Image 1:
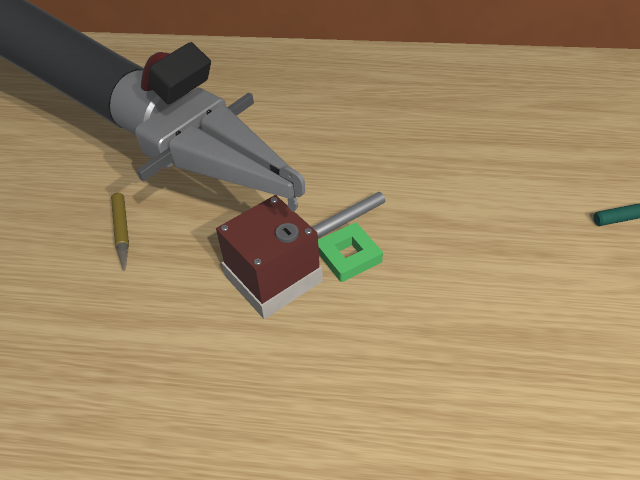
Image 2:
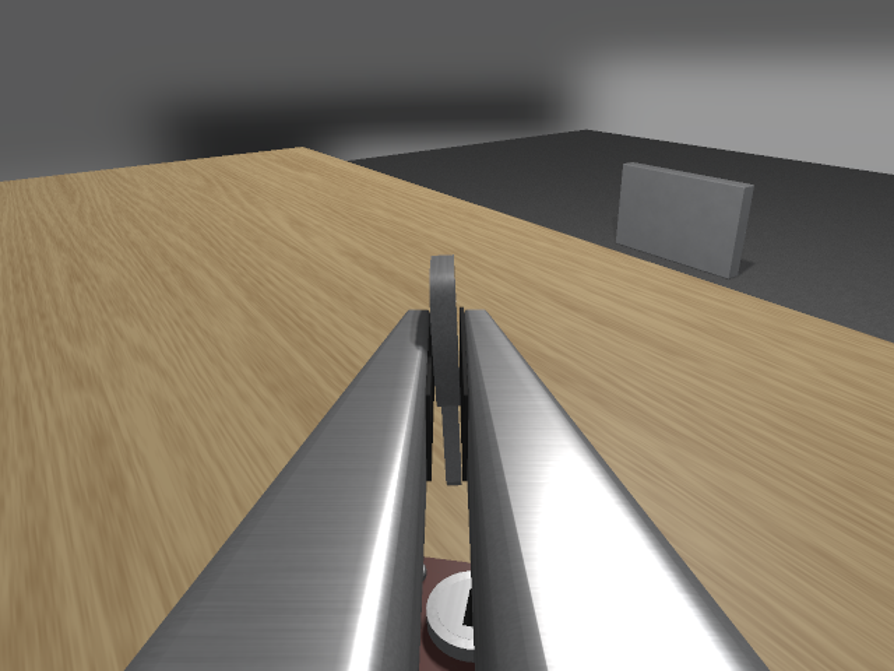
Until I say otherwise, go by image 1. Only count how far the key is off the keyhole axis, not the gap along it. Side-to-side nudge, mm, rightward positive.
-6.7 mm

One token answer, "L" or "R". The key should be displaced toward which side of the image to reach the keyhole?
L

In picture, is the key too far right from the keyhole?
Yes

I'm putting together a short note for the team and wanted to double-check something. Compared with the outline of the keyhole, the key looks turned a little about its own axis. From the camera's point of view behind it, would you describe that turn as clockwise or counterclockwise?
Counterclockwise

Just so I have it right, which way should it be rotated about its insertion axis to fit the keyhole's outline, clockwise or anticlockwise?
Clockwise

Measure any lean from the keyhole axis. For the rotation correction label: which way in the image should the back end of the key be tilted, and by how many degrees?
Left, 2.4°

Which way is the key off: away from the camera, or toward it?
toward

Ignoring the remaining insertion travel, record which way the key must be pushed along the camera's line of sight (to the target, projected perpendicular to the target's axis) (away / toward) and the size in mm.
Away, 2.1 mm

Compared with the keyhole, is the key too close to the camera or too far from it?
Too close
